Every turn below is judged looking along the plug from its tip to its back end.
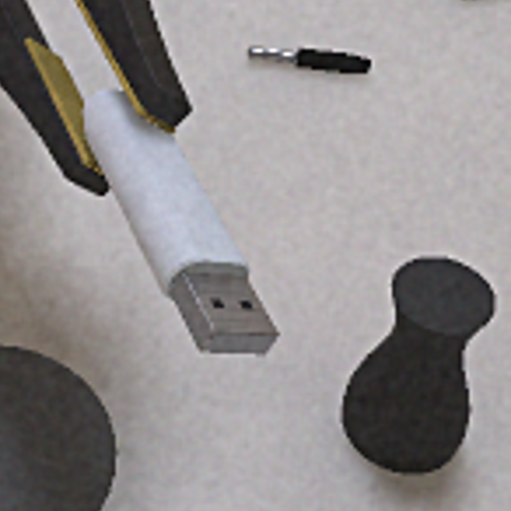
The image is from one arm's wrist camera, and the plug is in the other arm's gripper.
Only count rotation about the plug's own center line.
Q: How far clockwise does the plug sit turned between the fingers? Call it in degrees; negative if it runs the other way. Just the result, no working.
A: -21
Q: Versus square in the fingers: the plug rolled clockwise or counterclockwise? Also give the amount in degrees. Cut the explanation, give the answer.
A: counterclockwise, 21 degrees
